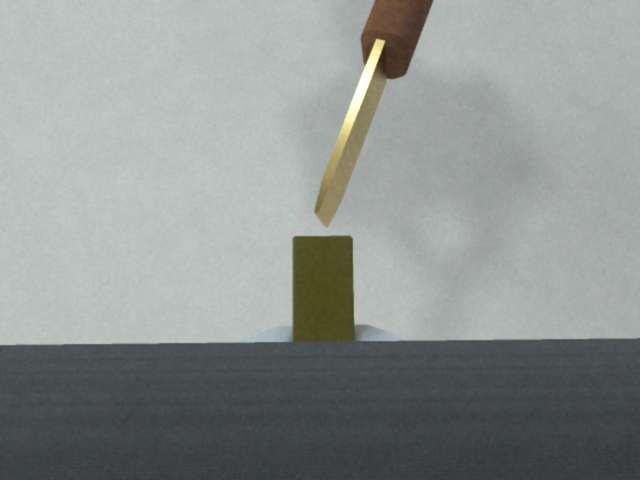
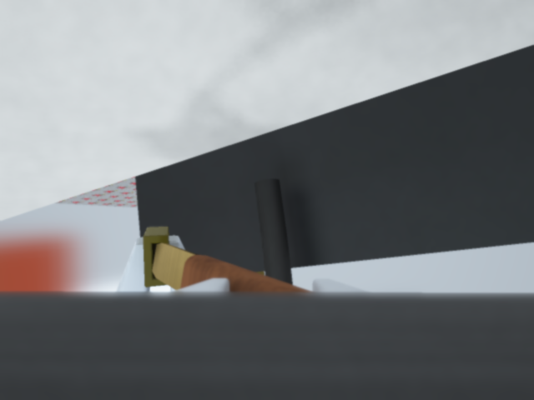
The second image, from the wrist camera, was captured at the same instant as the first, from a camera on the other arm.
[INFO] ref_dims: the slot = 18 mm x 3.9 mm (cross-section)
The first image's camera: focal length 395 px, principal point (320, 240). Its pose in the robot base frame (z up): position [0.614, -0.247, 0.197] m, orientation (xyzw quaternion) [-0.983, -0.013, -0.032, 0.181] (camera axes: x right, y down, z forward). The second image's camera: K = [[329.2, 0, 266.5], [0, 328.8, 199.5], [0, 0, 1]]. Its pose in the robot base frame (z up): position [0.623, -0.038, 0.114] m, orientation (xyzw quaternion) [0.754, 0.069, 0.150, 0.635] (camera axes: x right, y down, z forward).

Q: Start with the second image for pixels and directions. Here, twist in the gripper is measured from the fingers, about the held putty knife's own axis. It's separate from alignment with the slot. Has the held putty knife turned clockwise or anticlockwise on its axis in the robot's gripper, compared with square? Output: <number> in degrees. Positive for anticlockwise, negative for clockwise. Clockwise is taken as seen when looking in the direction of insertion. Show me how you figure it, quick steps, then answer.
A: Across its tip, its midline runs from (153, 271) to (157, 244)
Square in the fingers, that would run from (155, 271) to (155, 244)
So it's rolled about 10° clockwise
Answer: -10
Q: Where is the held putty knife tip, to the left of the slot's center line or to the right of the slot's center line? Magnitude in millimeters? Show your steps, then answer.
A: Tip at (155, 257), slot at (156, 261)
Gap along the axis ≈ 5.5 mm
Pushed straight in, it lands at (156, 255)
Its miss has a component of 0.3 px to the left
Scale that way ≈ 2.11 px/mm
Offset = 0.3 / 2.11 = 0.1 mm
Answer: left, 0.1 mm
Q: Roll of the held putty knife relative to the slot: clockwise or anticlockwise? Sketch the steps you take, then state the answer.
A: Across its tip, its midline runs from (153, 271) to (157, 244)
Matched to the slot, that would run from (156, 271) to (155, 244)
So it's rolled about 12° clockwise
Answer: clockwise
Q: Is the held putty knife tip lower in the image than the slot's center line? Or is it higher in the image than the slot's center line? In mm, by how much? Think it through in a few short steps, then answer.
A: Tip at (155, 257), slot at (156, 261)
Gap along the axis ≈ 5.5 mm
Pushed straight in, it lands at (156, 255)
Its miss has a component of 6.1 px toward the top of the picture
Scale that way ≈ 1.96 px/mm
Offset = 6.1 / 1.96 = 3.1 mm
Answer: higher, 3.1 mm
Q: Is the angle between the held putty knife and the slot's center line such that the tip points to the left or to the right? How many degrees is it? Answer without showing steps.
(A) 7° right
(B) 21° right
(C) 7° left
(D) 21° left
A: D
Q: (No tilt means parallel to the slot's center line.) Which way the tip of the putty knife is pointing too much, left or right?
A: It points too much to the left.
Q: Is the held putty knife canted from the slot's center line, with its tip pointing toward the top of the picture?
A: no
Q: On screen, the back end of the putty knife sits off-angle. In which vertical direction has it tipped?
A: Up
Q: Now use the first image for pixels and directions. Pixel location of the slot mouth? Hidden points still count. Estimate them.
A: (322, 242)
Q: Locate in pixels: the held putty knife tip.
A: (321, 220)
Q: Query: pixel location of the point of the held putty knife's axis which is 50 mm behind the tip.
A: (389, 42)
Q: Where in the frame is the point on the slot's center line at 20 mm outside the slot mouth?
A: (321, 157)
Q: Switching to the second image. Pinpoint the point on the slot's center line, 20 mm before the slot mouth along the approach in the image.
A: (154, 272)
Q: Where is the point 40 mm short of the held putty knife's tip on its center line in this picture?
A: (190, 274)
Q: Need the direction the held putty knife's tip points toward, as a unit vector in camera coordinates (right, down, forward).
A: [-0.61, -0.02, 0.79]
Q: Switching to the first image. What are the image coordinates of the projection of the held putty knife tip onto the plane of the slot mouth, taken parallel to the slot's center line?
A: (321, 243)
